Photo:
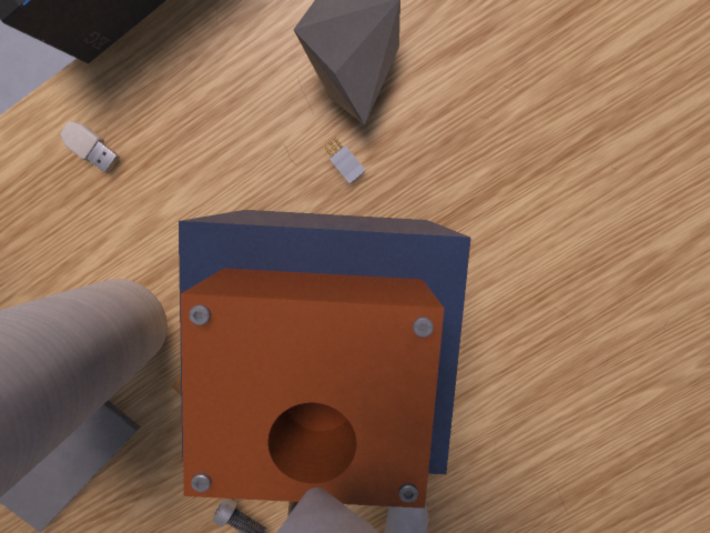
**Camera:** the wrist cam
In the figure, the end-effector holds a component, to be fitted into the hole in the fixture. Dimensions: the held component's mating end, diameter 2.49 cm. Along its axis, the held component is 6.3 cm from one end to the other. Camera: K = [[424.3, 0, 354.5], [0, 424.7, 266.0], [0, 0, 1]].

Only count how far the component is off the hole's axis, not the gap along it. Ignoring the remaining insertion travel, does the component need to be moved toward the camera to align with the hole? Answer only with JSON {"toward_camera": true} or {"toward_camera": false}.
{"toward_camera": false}
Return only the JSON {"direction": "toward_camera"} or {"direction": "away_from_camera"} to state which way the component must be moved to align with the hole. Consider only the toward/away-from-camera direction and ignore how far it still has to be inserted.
{"direction": "away_from_camera"}
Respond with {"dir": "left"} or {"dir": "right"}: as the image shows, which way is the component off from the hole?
{"dir": "right"}
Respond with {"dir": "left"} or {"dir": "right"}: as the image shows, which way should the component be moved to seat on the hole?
{"dir": "left"}
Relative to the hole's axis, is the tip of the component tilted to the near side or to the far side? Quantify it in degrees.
far side, 7°
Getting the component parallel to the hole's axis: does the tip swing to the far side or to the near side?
near side
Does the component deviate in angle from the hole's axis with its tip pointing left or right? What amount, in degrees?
left, 8°
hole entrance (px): (312, 443)
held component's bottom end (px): (315, 500)
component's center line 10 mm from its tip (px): (318, 530)
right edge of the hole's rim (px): (356, 449)
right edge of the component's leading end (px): (329, 501)
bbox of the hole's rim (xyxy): [268, 402, 356, 483]
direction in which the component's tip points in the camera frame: [-0.16, -0.08, 0.98]
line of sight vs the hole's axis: 33°
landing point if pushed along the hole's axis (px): (323, 437)
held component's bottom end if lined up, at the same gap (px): (301, 508)
